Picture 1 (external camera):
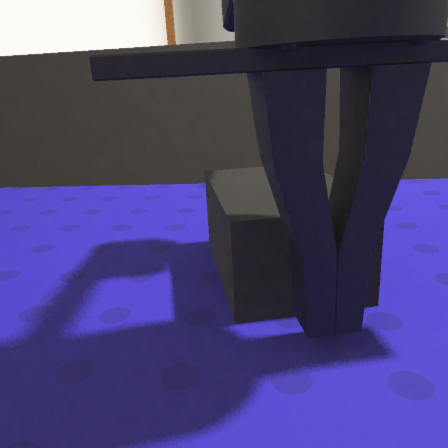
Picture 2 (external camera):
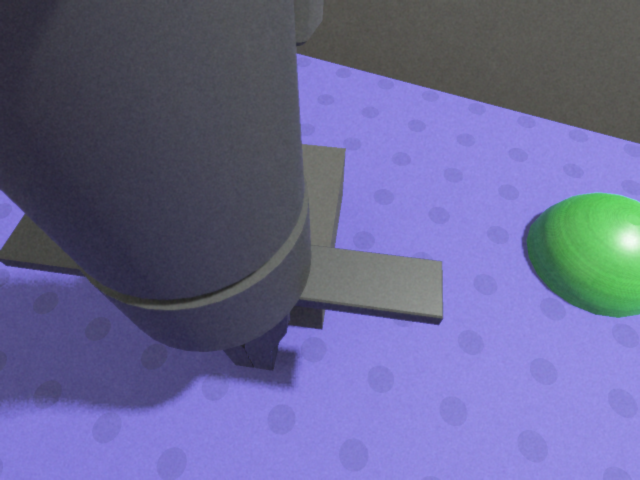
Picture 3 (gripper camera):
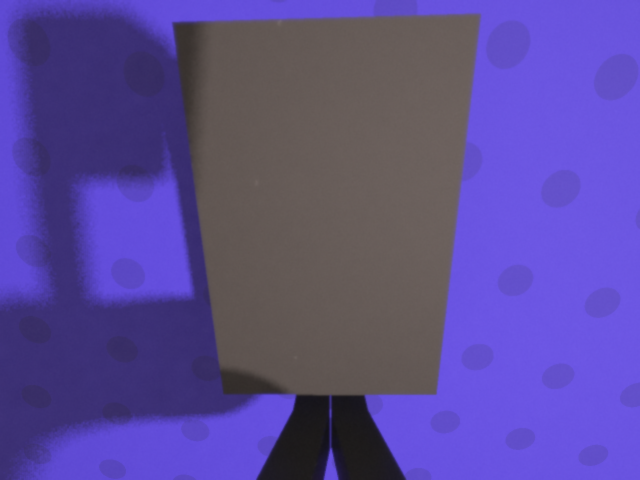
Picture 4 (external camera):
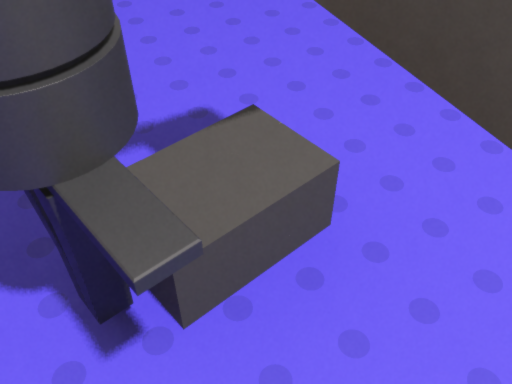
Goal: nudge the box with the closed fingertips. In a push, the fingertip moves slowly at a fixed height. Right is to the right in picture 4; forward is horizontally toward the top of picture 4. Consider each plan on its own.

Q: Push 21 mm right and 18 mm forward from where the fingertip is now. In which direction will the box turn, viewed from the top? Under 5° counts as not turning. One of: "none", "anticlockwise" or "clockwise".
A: none

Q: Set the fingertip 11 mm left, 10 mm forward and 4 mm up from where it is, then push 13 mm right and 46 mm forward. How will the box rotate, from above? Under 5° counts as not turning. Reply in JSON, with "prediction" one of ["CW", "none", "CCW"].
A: {"prediction": "CW"}

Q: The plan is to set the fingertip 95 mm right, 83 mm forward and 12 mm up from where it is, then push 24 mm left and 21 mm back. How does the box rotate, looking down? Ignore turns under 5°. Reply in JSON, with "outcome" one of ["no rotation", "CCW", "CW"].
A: {"outcome": "no rotation"}

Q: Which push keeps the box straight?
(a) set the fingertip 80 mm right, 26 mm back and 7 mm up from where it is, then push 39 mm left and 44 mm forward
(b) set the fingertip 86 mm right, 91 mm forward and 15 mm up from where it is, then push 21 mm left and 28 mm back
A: (b)

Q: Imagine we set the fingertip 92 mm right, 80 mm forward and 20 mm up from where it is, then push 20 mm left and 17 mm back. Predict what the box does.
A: It slides along with almost no turn.

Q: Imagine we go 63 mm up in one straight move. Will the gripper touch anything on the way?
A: No

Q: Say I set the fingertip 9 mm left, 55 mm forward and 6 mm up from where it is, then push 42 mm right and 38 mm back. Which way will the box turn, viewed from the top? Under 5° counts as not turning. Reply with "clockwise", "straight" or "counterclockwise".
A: counterclockwise

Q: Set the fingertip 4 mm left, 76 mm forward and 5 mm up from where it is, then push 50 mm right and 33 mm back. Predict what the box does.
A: It slides along with almost no turn.

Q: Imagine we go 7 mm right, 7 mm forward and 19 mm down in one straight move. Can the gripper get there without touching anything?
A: No

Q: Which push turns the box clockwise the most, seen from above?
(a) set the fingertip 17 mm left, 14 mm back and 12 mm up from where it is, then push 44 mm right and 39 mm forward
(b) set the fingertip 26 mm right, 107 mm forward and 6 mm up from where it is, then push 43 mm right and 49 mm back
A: (b)

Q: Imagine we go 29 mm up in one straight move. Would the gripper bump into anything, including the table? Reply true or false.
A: false

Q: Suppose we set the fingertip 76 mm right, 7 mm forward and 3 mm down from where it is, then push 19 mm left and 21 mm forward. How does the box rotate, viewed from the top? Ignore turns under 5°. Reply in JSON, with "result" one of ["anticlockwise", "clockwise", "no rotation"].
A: {"result": "no rotation"}

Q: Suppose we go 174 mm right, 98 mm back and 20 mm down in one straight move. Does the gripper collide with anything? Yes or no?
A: Yes
